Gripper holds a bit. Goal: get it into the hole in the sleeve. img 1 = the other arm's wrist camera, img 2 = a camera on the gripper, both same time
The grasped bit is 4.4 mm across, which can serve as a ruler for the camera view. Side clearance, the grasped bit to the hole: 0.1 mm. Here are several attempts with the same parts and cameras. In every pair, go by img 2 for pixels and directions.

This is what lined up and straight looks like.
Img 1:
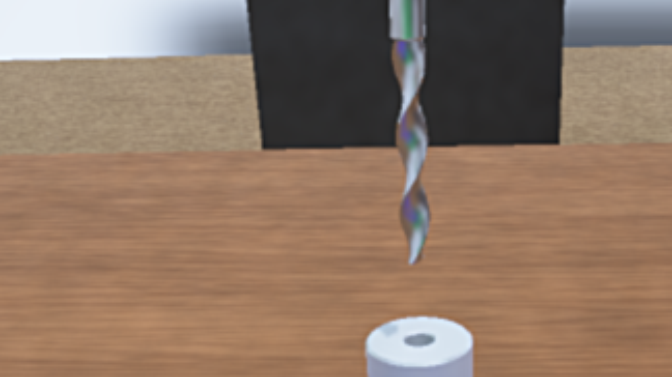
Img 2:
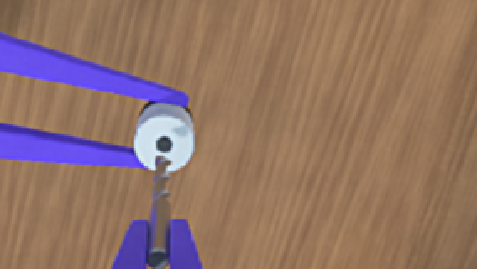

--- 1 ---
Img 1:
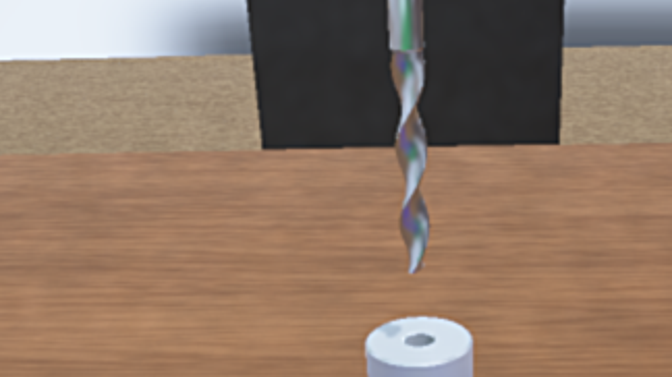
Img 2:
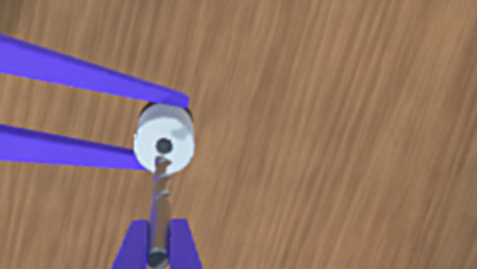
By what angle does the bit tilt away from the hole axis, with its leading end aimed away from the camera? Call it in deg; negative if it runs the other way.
0
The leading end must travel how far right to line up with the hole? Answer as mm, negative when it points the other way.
0.0
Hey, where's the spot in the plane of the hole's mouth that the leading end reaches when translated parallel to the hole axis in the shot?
x=164, y=146
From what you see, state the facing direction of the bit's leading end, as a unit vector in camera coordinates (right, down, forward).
[-0.01, -0.29, 0.96]

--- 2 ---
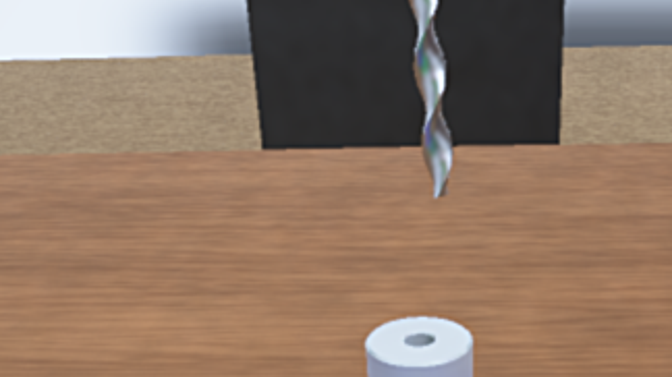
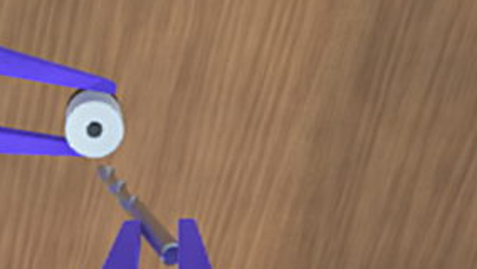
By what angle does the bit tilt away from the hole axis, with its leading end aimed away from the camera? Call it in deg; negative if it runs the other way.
+1
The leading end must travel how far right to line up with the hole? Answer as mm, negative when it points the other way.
-1.9
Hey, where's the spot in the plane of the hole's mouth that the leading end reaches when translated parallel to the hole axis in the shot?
x=103, y=145
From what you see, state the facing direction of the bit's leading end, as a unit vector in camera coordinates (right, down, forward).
[-0.31, -0.24, 0.92]

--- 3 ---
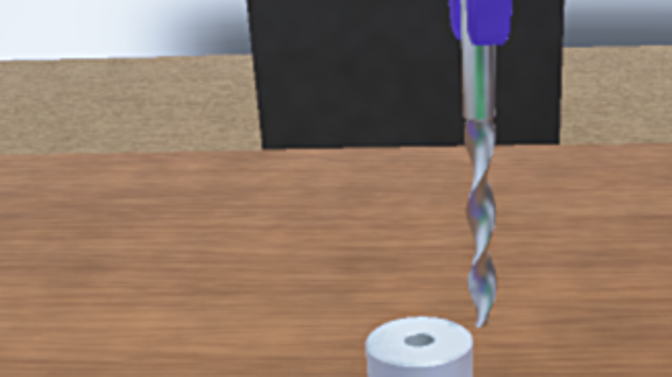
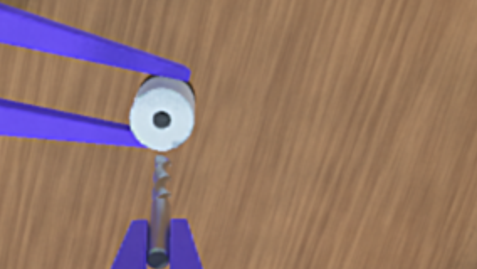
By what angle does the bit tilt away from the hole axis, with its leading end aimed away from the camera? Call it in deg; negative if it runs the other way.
0
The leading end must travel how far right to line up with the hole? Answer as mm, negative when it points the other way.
-2.3
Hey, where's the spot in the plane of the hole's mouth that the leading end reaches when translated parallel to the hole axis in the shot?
x=163, y=158
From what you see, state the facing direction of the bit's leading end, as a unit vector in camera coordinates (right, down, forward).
[-0.01, -0.29, 0.96]
